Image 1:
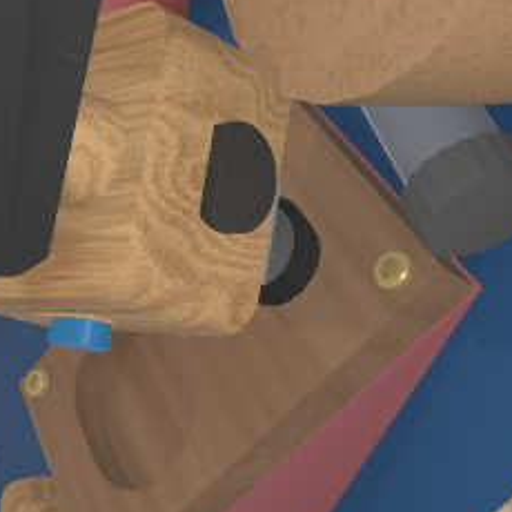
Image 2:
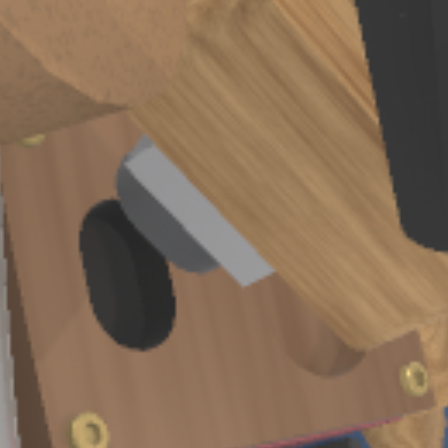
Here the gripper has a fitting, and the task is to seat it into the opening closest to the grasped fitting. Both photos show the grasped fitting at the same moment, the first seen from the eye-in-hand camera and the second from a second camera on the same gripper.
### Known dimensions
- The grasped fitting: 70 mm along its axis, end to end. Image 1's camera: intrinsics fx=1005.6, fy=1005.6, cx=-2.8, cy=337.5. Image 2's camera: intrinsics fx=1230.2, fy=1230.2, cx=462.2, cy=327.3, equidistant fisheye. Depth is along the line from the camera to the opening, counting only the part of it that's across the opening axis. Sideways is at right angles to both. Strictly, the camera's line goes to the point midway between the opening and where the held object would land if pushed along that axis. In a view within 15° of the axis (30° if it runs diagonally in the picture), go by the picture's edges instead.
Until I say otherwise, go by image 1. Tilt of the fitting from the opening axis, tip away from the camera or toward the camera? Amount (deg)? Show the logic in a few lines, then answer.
If it were straight, the fitting would be seen about 46° from end-on
It's seen about 43° from end-on
Its tail end leans 46 - 43 = 3° toward the camera, so its tip points away from the camera
Final answer: Away, 3 deg

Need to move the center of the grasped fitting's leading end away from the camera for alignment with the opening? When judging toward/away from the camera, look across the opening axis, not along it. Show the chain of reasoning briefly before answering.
Image 1: tip at [244, 248], opening at [272, 250]
Image 2: tip at [168, 213], opening at [128, 273]
Let g be the gap along the axis, d the offset away from image 1's camera, and s the offset downward in image 1
s ≈ 1.8 mm
In image 1 it looks 4.0 mm out along the axis: 0.71 g + 0.71 d = 4.0
In image 2 it looks -5.4 mm across the axis (down is positive): 1.0 d - 0.06 s = -5.4
Solving: g = 10.9 mm, d = -5.3 mm
Final answer: Yes

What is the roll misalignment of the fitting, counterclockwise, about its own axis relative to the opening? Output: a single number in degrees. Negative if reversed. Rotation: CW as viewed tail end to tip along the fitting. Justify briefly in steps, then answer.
Across its tip, its midline runs from [237, 287] to [250, 209]
Matched to the opening, that would run from [218, 276] to [270, 218]
So it's rolled about 42° counterclockwise
Final answer: +42

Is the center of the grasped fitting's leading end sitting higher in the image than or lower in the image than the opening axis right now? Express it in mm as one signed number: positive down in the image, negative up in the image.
+1.8

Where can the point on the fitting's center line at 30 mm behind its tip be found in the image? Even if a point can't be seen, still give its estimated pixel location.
[111, 197]

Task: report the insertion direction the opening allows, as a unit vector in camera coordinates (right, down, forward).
[0.79, 0.29, 0.55]

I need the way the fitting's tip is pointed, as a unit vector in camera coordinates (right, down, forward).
[0.79, 0.20, 0.58]

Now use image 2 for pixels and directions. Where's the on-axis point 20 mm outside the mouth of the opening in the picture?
[220, 232]

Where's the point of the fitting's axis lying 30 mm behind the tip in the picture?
[327, 118]

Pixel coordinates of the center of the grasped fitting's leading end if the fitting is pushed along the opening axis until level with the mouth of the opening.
[120, 236]

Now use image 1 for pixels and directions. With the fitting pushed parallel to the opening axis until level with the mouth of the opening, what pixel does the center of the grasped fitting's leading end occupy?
[286, 270]
